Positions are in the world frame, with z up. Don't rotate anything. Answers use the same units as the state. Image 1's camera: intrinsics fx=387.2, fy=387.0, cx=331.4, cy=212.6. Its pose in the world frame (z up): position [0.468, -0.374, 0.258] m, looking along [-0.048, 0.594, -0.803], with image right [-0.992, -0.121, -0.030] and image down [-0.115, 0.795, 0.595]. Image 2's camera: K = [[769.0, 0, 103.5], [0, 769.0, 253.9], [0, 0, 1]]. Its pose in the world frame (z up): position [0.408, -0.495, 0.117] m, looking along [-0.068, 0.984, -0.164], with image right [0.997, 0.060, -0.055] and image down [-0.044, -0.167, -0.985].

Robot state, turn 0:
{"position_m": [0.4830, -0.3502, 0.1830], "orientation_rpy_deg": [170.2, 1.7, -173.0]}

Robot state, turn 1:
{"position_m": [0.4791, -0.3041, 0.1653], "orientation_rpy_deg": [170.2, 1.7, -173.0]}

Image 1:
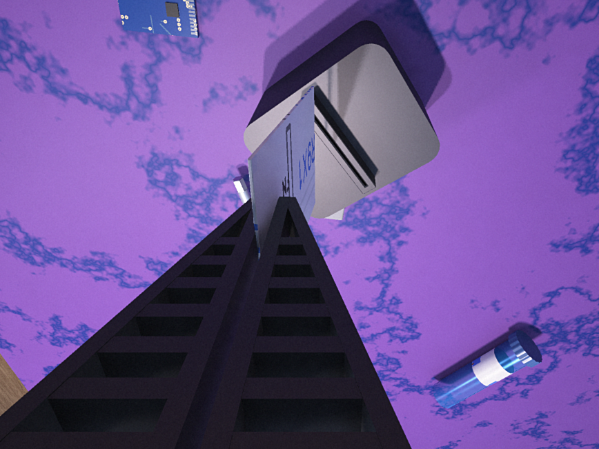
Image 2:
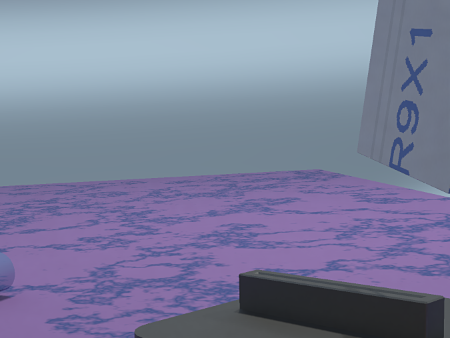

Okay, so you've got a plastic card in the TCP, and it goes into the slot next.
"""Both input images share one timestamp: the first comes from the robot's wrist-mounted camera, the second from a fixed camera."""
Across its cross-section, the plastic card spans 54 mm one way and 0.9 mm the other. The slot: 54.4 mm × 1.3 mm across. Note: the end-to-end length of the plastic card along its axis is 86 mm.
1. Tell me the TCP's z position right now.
0.1653
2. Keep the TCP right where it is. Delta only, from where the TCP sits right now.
[0.0000, 0.0000, 0.0000]
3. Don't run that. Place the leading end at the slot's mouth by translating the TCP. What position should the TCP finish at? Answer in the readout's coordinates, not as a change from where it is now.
[0.4658, -0.2879, 0.1330]
